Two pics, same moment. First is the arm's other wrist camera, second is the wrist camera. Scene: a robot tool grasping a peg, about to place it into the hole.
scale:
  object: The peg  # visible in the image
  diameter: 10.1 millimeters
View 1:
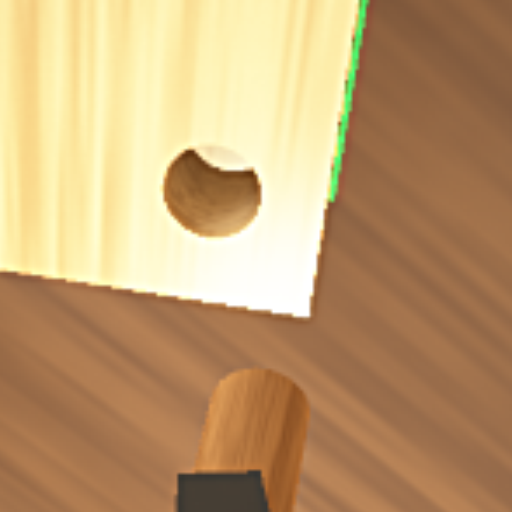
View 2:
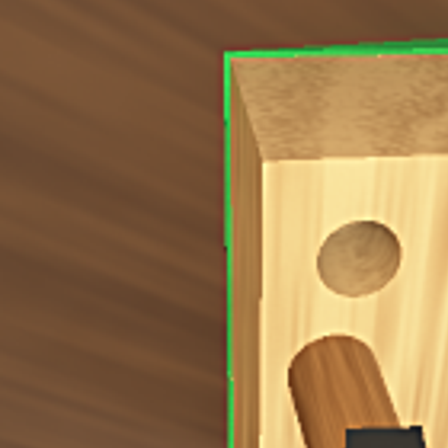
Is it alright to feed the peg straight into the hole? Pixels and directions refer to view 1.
Not yet. Shift the peg 10.7 mm to the left and 4.1 mm nearer to the camera. Then push it straight in.
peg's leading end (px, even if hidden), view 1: (261, 401)
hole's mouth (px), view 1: (211, 192)
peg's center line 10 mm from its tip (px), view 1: (248, 464)
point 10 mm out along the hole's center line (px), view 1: (198, 238)
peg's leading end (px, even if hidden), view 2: (330, 365)
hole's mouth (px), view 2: (359, 259)
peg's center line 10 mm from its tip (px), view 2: (348, 422)
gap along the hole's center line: 30.0 mm
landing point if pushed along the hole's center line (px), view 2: (285, 226)
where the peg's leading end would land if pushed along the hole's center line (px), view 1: (293, 247)

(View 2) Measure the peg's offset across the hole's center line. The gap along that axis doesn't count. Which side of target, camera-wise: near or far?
Near.

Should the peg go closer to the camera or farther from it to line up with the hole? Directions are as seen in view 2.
Farther
